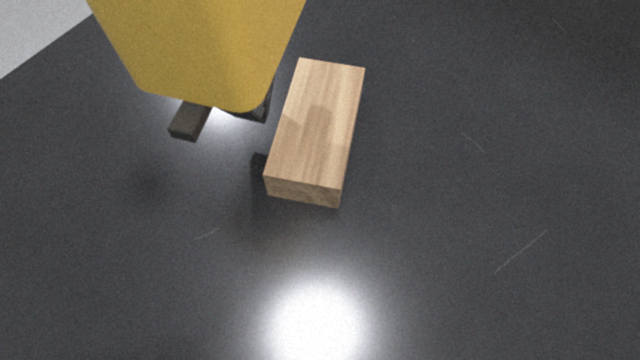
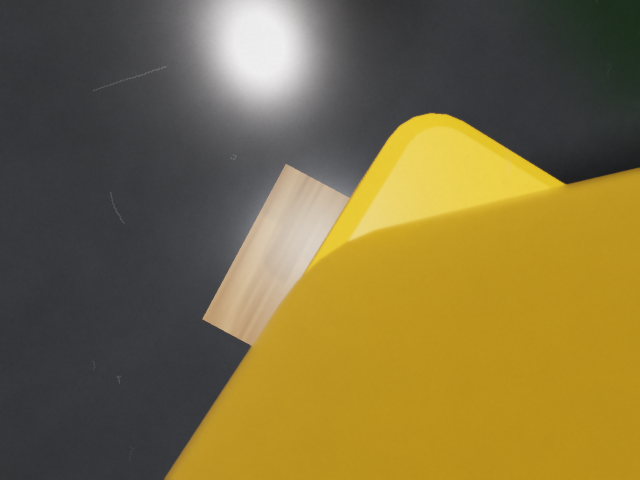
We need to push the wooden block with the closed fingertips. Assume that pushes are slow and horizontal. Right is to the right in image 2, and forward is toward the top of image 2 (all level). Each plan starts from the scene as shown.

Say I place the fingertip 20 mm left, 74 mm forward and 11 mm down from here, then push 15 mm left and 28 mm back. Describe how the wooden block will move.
It slides, and turns counterclockwise by about 5° (seen from above).

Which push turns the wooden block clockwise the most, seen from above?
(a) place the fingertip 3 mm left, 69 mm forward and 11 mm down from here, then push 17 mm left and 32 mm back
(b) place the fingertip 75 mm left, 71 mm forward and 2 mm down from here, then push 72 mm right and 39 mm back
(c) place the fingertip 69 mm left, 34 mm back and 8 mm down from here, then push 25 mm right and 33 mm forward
(b)

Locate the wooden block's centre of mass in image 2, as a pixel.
[284, 260]

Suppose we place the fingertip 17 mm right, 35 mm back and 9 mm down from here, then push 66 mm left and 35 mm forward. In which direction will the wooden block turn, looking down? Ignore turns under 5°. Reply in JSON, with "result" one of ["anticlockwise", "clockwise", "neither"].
{"result": "clockwise"}

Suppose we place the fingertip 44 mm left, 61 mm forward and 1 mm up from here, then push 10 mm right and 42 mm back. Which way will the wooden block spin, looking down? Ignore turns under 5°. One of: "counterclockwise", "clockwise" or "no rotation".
clockwise

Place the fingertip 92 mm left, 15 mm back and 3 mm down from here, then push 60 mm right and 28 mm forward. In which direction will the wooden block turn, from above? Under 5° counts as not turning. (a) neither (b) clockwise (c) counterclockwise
c

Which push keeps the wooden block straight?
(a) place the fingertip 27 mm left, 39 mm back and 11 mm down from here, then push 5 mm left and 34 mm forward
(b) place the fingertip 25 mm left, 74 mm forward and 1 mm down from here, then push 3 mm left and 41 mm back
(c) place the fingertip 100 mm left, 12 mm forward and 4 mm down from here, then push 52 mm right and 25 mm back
(b)

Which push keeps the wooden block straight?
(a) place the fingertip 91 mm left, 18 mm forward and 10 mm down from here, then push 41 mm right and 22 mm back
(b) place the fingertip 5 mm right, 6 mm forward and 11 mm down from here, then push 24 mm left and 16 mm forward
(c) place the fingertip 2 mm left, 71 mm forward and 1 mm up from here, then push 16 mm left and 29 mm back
(c)

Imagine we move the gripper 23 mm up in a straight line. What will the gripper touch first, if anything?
Nothing

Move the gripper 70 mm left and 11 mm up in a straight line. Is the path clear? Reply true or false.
false
